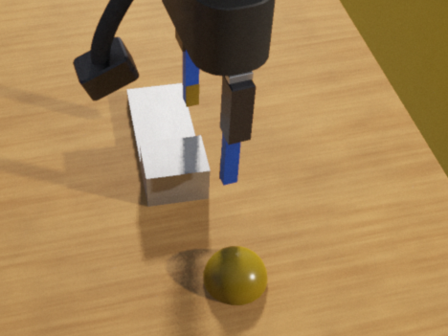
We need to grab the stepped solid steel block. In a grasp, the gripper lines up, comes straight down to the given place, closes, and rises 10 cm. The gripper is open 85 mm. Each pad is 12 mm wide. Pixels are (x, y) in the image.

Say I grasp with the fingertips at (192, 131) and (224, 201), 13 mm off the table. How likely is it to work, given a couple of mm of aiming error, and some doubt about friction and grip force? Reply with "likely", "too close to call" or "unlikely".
too close to call
